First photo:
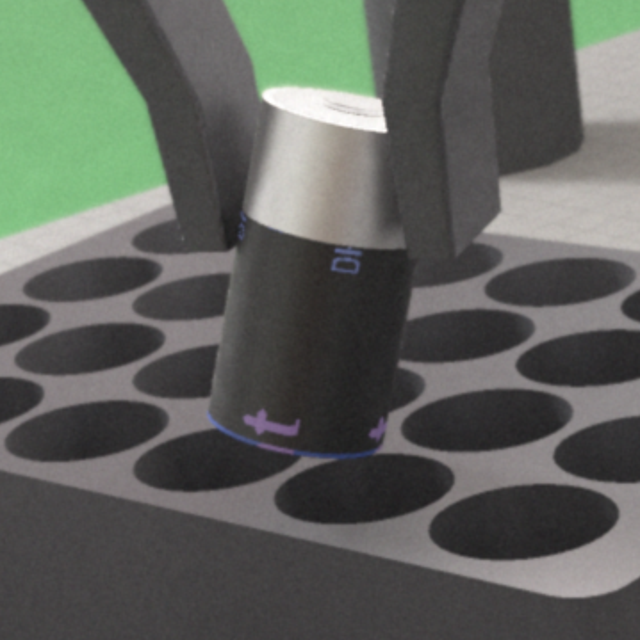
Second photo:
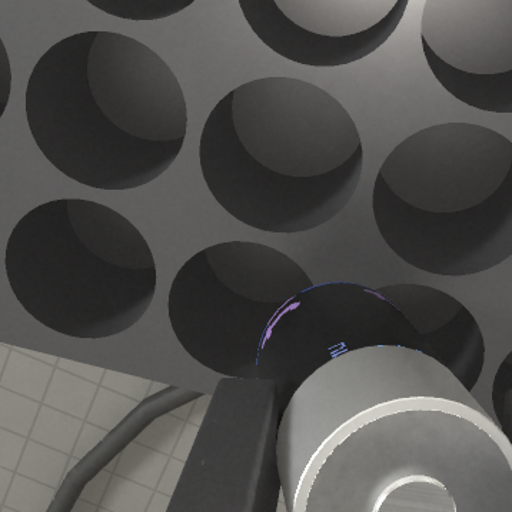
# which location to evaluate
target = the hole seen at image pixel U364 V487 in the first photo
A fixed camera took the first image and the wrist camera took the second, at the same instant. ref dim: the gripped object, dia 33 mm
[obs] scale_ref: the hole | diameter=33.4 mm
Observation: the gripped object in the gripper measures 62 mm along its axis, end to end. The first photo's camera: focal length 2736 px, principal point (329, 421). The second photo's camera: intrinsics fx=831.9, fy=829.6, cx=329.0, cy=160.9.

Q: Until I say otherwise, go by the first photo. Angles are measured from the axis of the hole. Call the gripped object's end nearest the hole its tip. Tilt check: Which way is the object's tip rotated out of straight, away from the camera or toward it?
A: The tip is rotated 3.2° toward the camera.
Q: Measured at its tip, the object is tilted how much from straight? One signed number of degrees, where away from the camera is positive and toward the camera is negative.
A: -3.2°
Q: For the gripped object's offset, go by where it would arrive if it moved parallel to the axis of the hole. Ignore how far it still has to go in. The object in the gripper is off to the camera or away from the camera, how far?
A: Away from the camera, 10 mm.
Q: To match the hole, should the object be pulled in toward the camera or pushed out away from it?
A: Pulled in
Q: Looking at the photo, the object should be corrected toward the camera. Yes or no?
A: Yes
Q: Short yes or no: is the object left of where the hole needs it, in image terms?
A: Yes
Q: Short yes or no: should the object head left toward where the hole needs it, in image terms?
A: No
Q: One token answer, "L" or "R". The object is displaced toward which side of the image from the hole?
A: L
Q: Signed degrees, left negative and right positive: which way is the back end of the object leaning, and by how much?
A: +17.3°
